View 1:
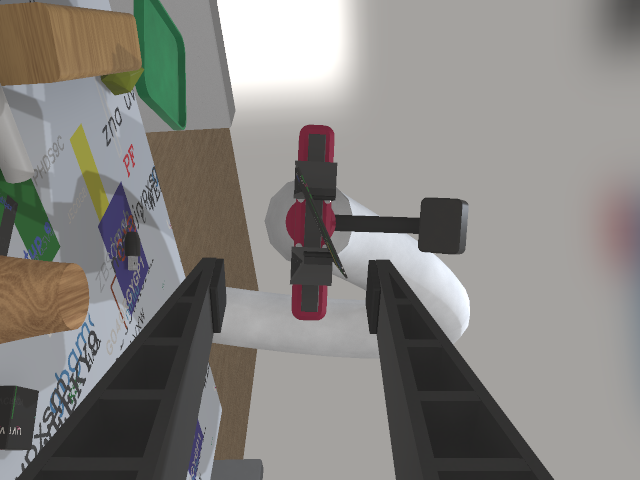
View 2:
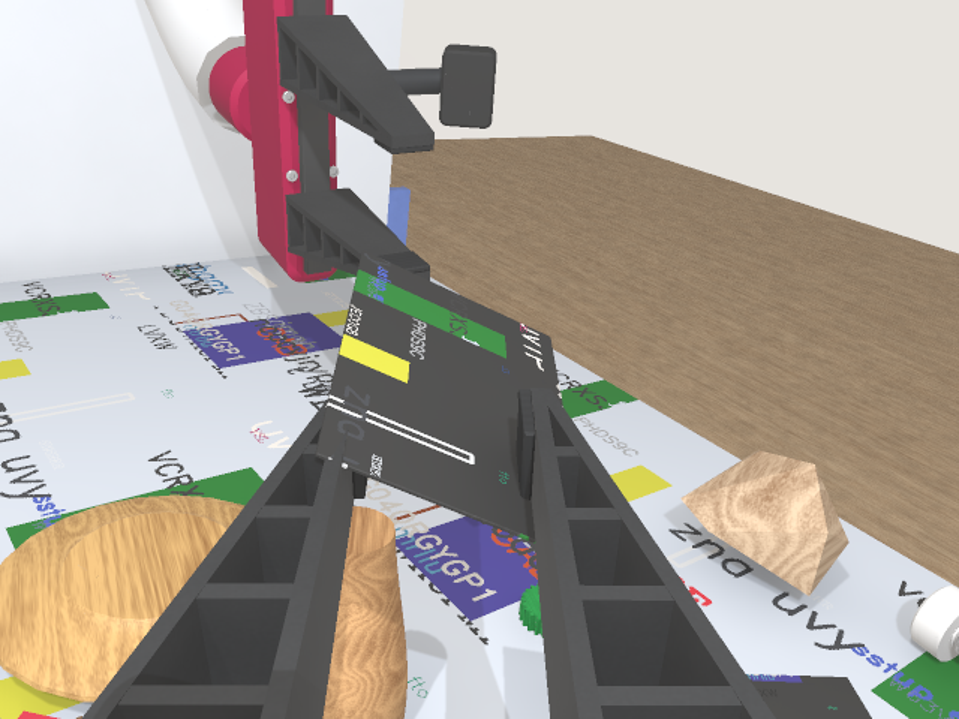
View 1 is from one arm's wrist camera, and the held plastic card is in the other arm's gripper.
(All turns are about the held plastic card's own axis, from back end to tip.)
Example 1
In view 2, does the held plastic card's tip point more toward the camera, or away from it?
Away
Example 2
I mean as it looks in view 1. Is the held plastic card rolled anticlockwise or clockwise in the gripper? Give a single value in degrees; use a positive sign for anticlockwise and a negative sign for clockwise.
26
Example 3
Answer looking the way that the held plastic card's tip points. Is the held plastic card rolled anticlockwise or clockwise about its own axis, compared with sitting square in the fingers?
Clockwise
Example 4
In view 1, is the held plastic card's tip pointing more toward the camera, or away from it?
Toward
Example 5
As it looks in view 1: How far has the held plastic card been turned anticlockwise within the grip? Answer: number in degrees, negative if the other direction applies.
26
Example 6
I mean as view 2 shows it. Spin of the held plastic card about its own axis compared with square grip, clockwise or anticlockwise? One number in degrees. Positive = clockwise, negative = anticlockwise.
26
